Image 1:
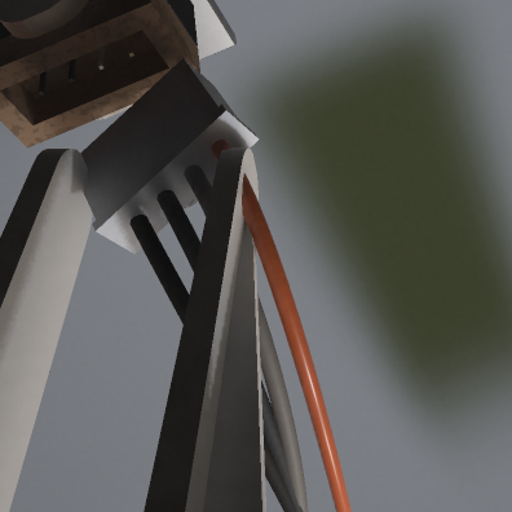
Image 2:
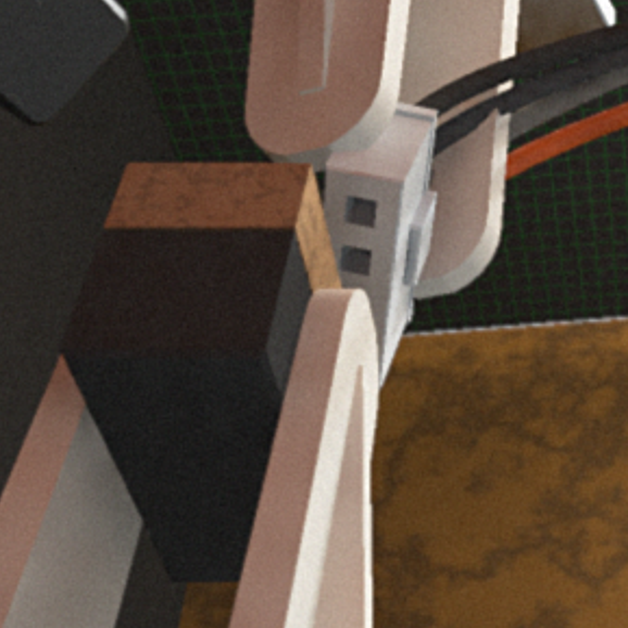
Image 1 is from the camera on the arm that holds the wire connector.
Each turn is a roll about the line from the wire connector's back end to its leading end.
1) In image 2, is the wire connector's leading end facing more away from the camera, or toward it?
Toward

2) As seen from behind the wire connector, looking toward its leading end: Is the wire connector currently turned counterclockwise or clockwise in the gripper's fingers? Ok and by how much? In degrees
Counterclockwise, 31.0°

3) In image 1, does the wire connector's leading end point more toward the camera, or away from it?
Away
